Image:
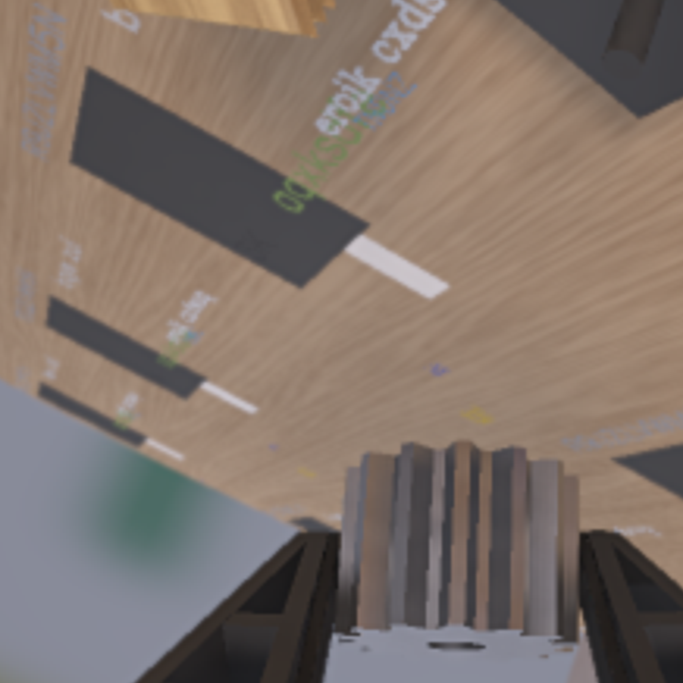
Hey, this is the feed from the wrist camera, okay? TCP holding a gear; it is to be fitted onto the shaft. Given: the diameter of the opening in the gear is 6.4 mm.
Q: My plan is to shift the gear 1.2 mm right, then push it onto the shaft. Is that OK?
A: Not yet. Swing the gear's tail end 17.3 degrees left and 4.2 degrees to the far side, pivoting on its leading end. Then make that move, and slide it straight on.
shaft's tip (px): (622, 64)
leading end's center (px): (462, 482)
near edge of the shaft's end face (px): (626, 51)
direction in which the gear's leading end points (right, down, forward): [0.04, -0.90, 0.43]
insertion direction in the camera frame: [0.34, -0.87, 0.36]
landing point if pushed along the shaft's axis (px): (614, 62)
